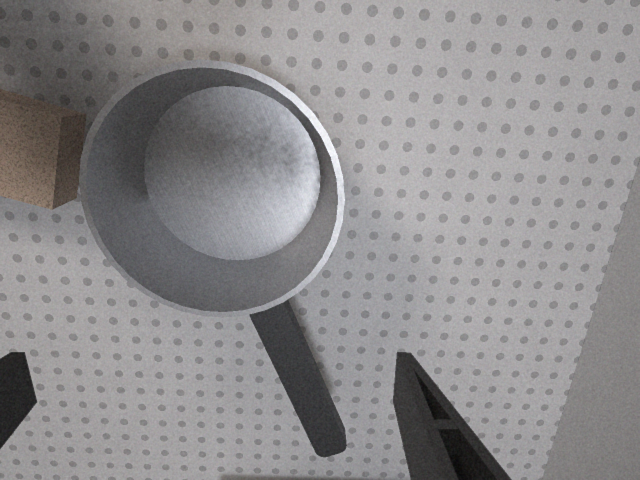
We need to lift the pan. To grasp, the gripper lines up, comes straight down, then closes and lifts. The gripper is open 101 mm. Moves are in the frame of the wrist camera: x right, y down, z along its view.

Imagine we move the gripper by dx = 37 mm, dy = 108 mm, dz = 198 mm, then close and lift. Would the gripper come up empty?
Yes
